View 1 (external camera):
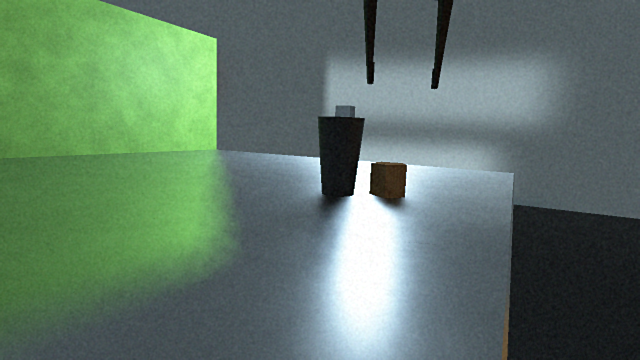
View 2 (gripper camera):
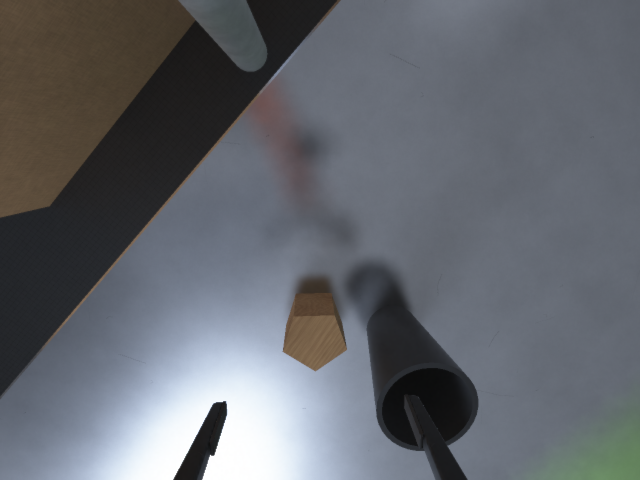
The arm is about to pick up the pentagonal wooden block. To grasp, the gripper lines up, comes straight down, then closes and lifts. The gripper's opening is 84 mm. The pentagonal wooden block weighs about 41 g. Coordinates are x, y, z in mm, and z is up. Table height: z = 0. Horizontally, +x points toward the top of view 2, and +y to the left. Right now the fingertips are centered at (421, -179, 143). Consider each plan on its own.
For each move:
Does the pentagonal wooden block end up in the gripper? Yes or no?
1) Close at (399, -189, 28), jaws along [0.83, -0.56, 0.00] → Yes
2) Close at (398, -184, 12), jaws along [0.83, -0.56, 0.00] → Yes
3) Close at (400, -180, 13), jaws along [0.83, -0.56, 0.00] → Yes
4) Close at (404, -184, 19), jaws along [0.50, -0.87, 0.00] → Yes
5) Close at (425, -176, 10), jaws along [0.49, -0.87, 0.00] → No
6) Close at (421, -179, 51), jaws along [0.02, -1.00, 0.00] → No
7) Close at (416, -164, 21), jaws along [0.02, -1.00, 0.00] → No
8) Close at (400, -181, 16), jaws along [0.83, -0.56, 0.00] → Yes
